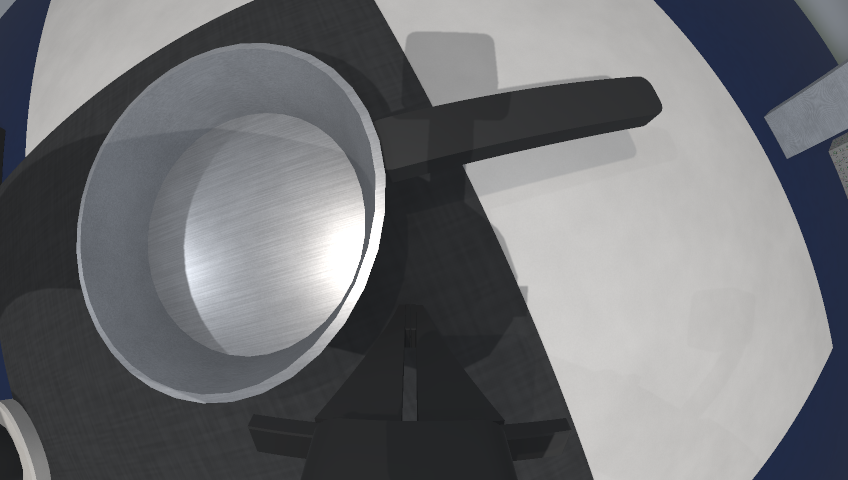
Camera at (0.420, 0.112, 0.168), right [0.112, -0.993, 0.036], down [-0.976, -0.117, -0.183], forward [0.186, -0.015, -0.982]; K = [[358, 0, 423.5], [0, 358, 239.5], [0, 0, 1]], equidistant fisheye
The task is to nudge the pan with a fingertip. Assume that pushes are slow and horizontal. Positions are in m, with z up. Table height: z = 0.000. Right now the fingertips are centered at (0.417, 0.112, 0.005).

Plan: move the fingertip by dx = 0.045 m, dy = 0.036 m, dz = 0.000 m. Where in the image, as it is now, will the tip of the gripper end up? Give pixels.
(347, 208)

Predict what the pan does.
It slides, and turns counterclockwise by about 10° (seen from above).
